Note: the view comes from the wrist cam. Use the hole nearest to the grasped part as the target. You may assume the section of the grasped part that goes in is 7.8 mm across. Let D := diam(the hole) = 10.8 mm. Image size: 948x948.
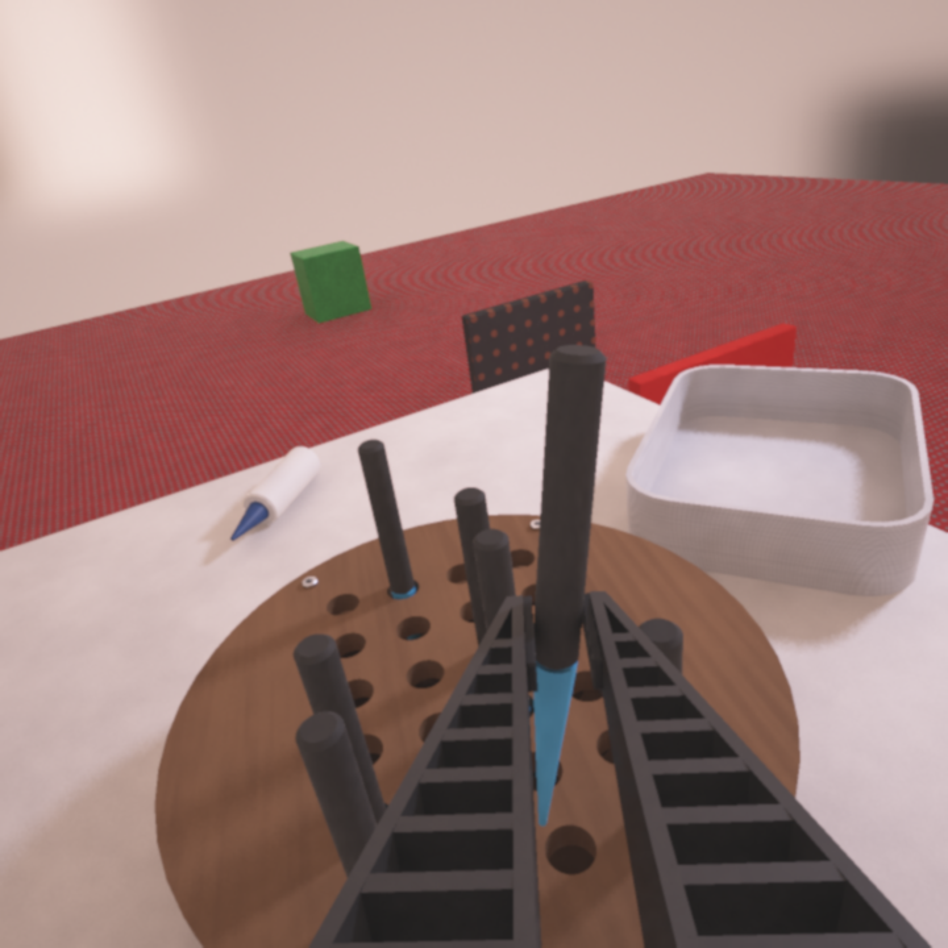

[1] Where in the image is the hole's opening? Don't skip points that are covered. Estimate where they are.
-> (570, 849)
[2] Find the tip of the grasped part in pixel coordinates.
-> (542, 822)
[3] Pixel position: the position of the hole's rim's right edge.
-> (596, 846)
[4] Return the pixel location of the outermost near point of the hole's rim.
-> (573, 874)
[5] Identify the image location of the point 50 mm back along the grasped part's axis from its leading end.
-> (558, 608)
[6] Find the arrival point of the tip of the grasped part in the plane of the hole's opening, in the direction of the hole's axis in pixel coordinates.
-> (548, 865)
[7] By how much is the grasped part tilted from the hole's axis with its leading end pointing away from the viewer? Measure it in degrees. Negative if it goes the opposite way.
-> -5.9
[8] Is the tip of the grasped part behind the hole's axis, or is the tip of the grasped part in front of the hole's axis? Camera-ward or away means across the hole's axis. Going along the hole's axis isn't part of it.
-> in front
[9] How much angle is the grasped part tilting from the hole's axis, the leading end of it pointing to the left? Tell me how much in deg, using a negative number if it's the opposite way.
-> 8.2
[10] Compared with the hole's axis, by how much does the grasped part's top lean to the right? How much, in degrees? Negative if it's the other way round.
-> 8.2
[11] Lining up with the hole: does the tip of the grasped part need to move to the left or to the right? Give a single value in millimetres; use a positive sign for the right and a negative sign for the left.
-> 5
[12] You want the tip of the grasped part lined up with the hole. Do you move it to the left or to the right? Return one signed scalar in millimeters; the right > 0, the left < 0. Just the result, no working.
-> 5
